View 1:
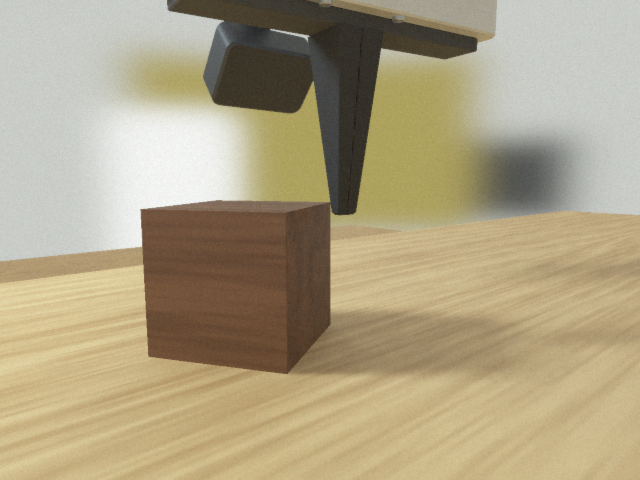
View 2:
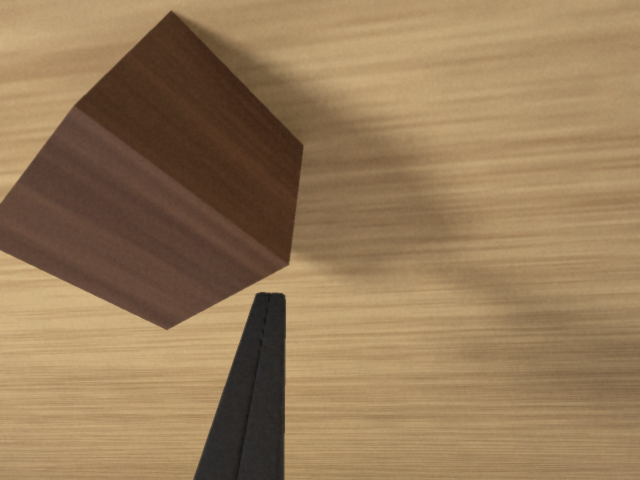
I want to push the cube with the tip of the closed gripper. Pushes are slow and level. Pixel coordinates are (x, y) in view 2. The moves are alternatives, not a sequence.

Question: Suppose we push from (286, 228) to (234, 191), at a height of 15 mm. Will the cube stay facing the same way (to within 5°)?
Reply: Yes.

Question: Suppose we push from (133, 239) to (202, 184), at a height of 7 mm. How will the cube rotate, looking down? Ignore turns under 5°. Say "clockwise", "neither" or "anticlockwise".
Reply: anticlockwise

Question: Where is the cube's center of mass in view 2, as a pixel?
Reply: (169, 183)

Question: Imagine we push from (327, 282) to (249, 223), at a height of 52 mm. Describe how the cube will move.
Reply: It slides, and turns counterclockwise by about 20° (seen from above).

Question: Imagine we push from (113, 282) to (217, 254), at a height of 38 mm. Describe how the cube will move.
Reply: It slides, and turns counterclockwise by about 35° (seen from above).

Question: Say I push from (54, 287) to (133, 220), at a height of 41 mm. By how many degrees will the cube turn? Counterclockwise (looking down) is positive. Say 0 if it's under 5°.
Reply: 0

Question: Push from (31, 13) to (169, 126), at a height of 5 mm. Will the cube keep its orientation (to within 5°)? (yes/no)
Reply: yes

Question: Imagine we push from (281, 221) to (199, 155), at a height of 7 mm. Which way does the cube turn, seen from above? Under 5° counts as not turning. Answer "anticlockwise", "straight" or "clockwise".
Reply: straight
